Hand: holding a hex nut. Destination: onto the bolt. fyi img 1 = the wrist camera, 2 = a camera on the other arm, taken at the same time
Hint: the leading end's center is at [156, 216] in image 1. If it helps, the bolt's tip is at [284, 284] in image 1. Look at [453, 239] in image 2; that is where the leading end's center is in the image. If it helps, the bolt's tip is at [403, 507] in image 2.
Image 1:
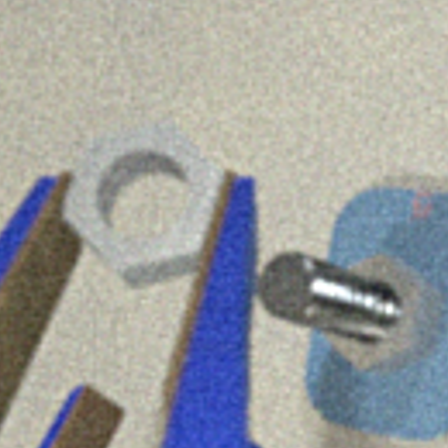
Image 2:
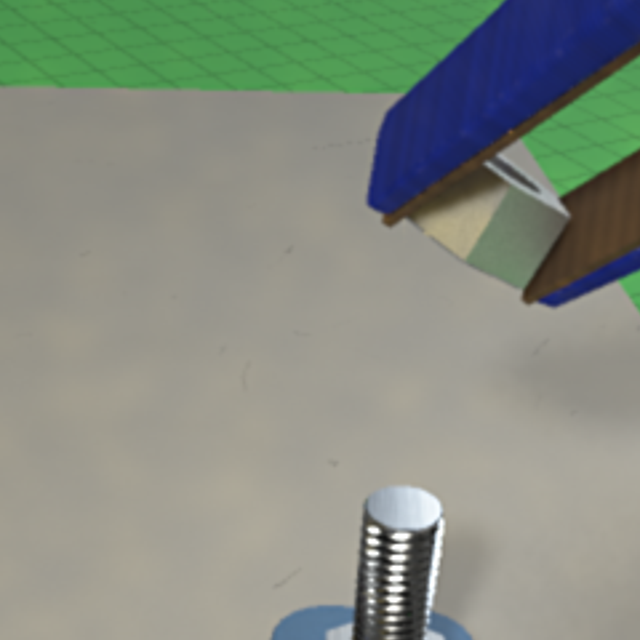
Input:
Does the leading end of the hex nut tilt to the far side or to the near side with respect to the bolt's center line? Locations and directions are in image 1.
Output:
far side
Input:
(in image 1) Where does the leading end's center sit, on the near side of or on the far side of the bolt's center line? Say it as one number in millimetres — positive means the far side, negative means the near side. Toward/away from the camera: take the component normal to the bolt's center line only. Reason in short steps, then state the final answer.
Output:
Image 1: leading end at [156, 216], bolt at [284, 284]
Image 2: leading end at [453, 239], bolt at [403, 507]
Let g be the gap along the axis, d the offset away from image 1's camera, and s the offset downward in image 1
s ≈ -3.3 mm
In image 1 it looks 16.6 mm out along the axis: 0.58 g + 0.82 d + 0.01 s = 16.6
In image 2 it looks 27.9 mm out along the axis: 0.83 g + 0.01 d - 0.56 s = 27.9
Solving: g = 31.4 mm, d = -1.9 mm
Answer: -1.9
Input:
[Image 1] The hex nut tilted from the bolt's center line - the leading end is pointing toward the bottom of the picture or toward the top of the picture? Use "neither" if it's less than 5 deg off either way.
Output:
down
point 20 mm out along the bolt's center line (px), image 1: [196, 257]
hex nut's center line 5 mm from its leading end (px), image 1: [148, 203]
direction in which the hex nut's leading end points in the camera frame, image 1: [0.00, 0.28, 0.96]
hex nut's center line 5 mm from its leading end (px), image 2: [479, 195]
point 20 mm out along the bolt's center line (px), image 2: [421, 354]
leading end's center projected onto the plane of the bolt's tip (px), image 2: [420, 494]
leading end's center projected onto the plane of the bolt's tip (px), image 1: [302, 265]
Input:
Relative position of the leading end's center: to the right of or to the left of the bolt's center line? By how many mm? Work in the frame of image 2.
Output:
right, 1.9 mm
